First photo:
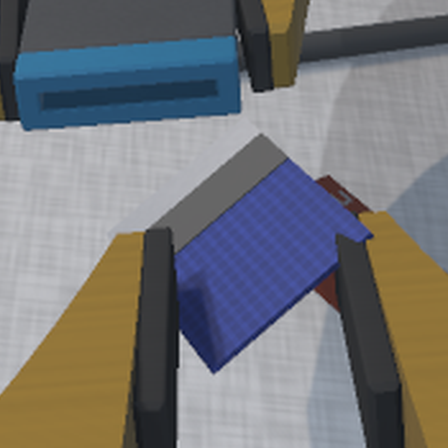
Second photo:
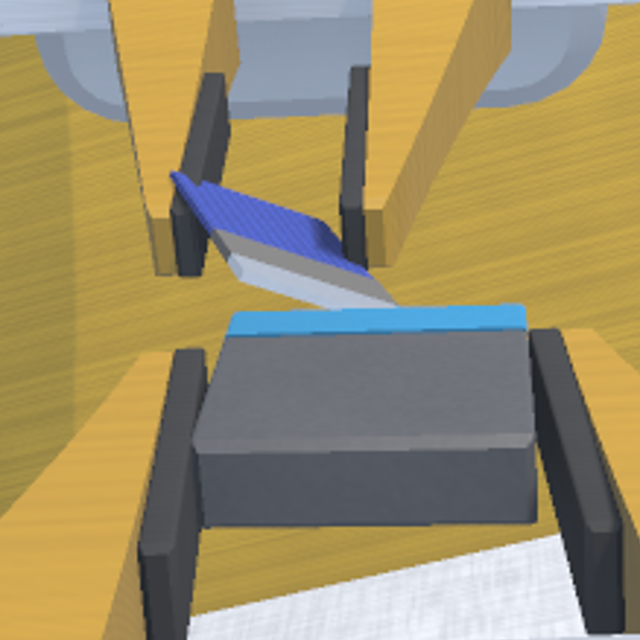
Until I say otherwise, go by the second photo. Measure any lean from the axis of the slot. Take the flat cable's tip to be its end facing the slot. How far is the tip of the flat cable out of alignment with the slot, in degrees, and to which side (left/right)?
23 degrees, right

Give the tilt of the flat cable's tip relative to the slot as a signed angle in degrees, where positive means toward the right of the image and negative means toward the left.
+23°

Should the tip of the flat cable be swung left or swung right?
It should be swung left.

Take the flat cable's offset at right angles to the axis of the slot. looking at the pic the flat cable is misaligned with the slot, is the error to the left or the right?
to the left

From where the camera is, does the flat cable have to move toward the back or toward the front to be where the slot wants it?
front
